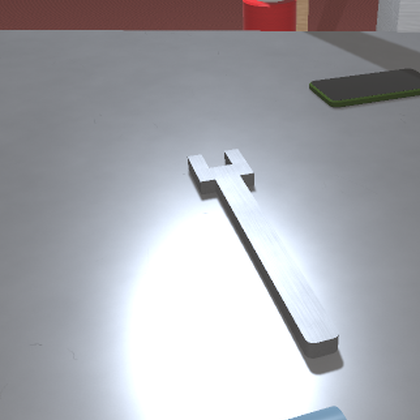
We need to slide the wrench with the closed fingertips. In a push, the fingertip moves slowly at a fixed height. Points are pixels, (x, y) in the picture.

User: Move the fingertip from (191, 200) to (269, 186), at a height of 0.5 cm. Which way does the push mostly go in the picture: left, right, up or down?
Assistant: right

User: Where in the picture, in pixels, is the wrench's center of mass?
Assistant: (251, 224)

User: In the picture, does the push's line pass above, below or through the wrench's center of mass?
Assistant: Above it

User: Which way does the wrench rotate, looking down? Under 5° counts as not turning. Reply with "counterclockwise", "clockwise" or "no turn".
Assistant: clockwise
